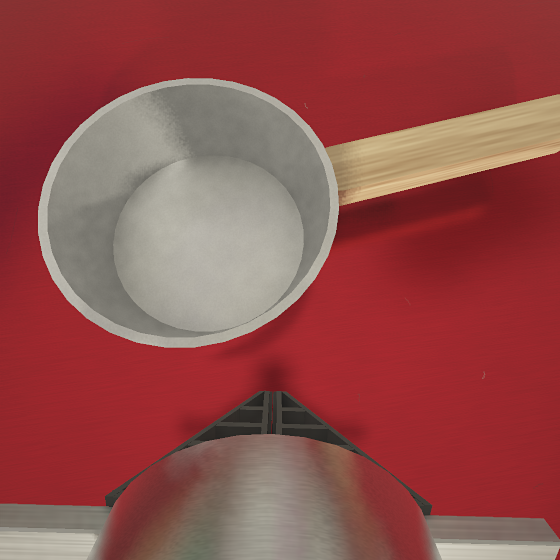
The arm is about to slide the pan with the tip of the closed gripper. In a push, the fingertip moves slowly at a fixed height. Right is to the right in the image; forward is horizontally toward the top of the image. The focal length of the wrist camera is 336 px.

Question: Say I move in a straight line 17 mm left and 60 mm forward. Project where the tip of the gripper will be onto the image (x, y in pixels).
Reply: [230, 243]

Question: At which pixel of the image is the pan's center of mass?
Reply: [226, 220]

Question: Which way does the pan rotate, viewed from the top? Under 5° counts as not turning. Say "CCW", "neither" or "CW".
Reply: neither

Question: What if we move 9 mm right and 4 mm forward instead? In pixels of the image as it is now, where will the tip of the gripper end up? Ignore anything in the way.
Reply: [297, 390]

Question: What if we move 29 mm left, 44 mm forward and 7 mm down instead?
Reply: [203, 287]

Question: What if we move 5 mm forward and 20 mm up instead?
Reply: [272, 388]

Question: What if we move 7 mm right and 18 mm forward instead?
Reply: [291, 348]

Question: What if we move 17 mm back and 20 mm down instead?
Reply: [272, 440]

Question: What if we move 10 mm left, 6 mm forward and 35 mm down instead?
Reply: [251, 380]

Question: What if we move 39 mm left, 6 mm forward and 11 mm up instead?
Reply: [153, 383]
